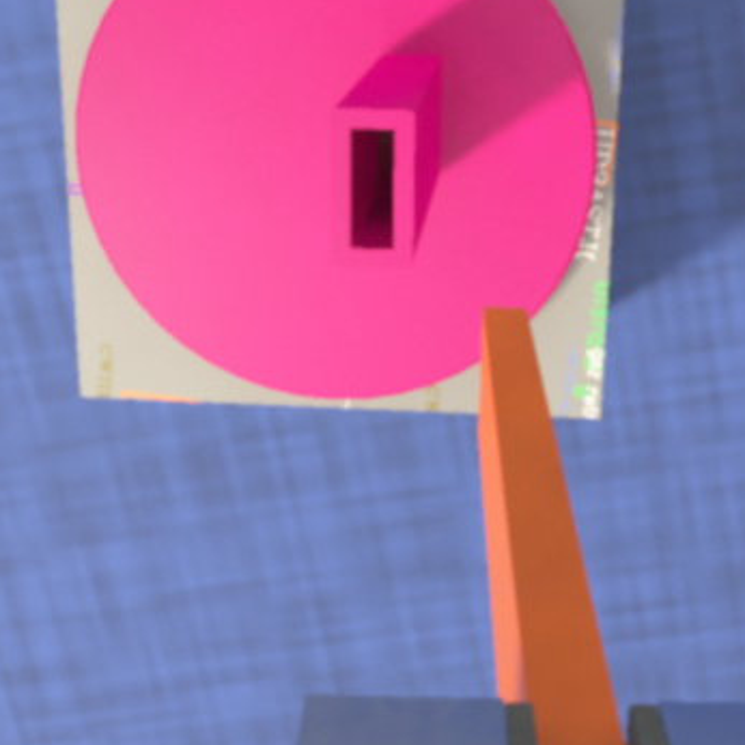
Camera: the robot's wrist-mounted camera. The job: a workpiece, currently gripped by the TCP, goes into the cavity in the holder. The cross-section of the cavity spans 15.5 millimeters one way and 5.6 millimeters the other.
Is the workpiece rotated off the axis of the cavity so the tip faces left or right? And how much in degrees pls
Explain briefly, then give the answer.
Tip at [501, 369]
50 mm back along its center line: [536, 614]
If it were straight, that would be at [489, 627]
The difference has a component of 41.5 px right
At about 14.09 px/mm, that's 41.5 / 14.09 = 2.9 mm
Its tail end leans asin(2.9 / 50) = 3° that way, so its tip points left
Final answer: Left, 3°
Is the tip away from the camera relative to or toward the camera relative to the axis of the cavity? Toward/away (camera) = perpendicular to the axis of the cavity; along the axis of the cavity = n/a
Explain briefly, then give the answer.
Tip at [501, 369], cavity at [371, 189]
Gap along the axis ≈ 22.5 mm
Pushed straight in, it lands at [505, 304]
Its miss has a component of 80.4 px away from the camera
Scale that way ≈ 7.63 px/mm
Offset = 80.4 / 7.63 = 10.5 mm
Final answer: Away
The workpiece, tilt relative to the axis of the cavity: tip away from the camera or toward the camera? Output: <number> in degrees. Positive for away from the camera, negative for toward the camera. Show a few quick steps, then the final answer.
If it were straight, the workpiece would be seen about 21° from end-on
It's seen about 20° from end-on
Its tail end leans 21 - 20 = 1° toward the camera, so its tip points away from the camera
Final answer: 1
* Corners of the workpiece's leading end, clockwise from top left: [486, 309], [521, 310], [517, 428], [482, 427]
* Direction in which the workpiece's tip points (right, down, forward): [-0.01, -0.24, 0.97]
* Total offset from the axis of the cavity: 22.3 mm
